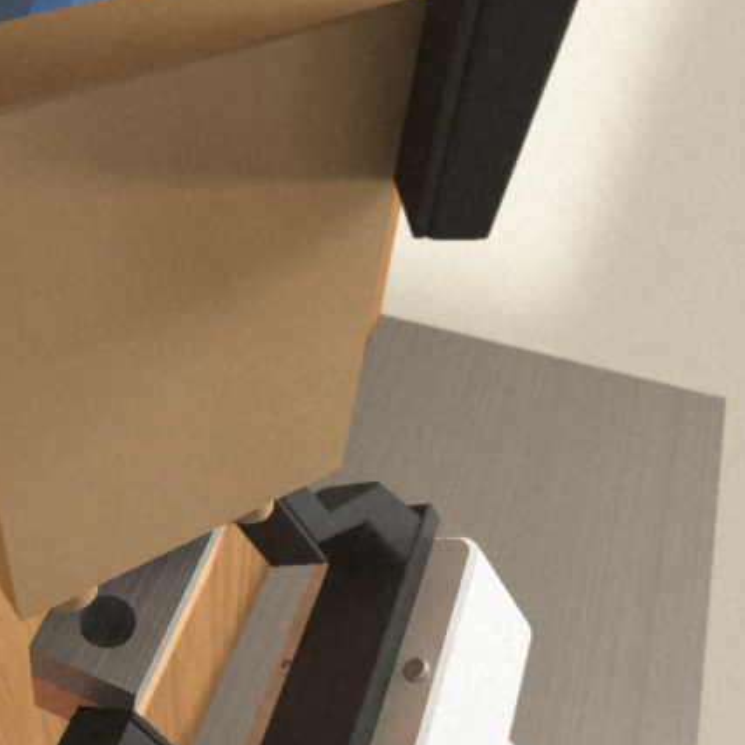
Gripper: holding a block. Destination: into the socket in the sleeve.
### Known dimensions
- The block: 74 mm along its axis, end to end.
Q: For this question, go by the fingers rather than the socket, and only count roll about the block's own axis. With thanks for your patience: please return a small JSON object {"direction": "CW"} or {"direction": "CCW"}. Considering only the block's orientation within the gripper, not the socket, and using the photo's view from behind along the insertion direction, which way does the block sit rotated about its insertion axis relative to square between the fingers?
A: {"direction": "CCW"}
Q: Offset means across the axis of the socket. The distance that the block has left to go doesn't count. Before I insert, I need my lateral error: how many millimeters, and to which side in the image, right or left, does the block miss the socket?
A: 1.9 mm, right
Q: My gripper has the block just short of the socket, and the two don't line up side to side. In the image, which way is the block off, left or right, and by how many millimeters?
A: Right, 1.9 mm
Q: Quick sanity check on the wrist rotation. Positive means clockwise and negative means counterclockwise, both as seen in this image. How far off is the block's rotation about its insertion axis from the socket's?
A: 36°
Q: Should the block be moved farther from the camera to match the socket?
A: Yes
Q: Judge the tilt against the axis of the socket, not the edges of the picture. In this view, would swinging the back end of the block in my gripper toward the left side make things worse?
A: Yes
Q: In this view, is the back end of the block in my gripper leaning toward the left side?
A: Yes
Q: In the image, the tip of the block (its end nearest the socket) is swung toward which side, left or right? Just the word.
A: right
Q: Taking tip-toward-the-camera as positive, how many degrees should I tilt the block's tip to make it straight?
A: -9 degrees
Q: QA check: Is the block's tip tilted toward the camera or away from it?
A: The tip is tilted 9° toward the camera.
